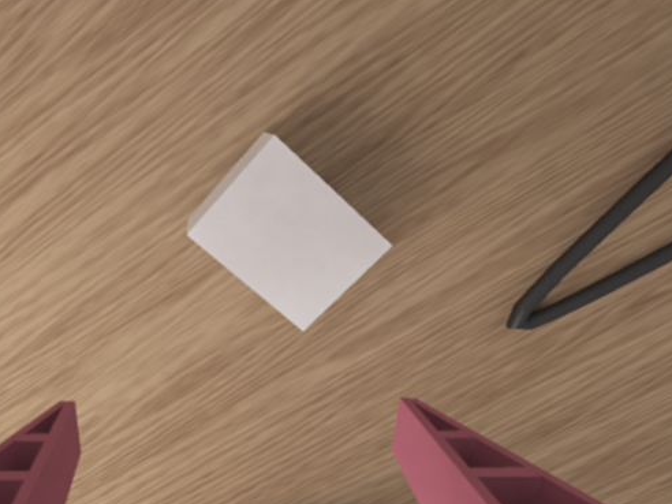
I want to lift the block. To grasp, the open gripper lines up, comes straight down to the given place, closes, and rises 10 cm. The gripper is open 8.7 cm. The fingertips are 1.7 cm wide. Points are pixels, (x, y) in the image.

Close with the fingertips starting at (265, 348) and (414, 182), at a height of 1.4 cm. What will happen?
It's held firmly, and lifts cleanly.
